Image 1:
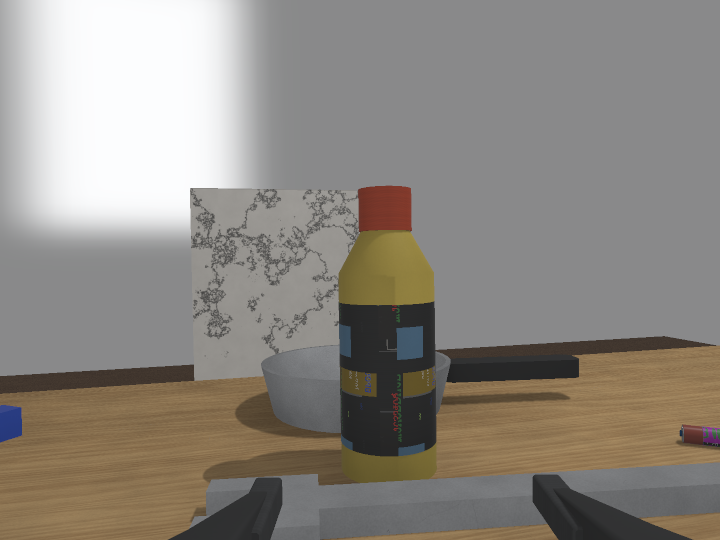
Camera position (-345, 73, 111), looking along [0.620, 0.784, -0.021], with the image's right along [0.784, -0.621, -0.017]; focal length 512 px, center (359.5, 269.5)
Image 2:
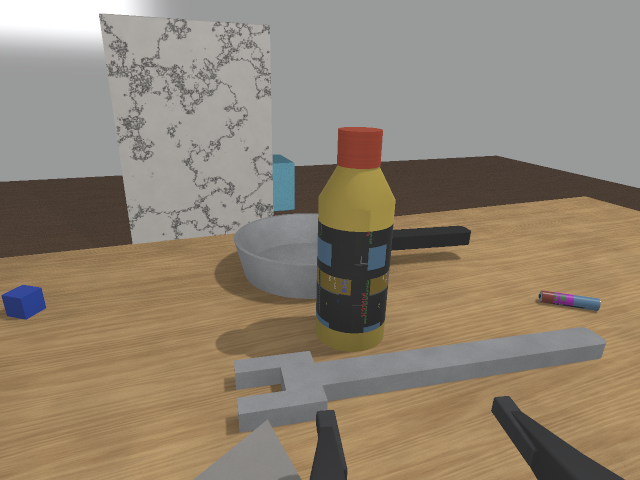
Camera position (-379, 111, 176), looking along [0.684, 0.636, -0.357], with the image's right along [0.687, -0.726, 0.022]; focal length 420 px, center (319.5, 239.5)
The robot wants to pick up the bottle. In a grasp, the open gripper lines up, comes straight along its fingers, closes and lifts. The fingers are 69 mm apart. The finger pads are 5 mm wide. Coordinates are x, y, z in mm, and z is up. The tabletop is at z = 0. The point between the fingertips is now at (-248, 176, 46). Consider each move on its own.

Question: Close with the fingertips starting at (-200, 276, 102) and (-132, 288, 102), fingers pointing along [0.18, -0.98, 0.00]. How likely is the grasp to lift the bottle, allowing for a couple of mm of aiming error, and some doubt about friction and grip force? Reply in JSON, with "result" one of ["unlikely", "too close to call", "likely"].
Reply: {"result": "likely"}

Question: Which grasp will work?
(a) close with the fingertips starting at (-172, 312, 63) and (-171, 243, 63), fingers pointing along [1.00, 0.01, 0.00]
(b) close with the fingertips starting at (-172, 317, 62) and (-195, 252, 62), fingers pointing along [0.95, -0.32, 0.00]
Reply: (a)

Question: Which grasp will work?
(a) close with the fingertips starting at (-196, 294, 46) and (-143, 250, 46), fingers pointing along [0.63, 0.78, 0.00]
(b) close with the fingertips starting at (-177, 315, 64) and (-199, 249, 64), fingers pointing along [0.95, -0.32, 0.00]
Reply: (a)
